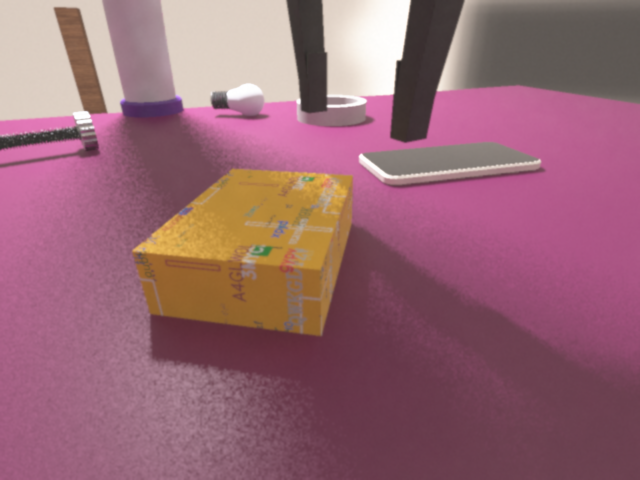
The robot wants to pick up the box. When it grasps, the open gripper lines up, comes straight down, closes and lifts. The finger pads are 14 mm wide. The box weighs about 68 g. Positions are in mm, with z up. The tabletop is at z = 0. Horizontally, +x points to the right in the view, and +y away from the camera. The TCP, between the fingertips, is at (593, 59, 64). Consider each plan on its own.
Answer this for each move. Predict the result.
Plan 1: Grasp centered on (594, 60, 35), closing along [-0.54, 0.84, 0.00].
The fingers miss it, and close on air.
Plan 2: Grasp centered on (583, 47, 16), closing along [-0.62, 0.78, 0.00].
It slips out as the fingers close.
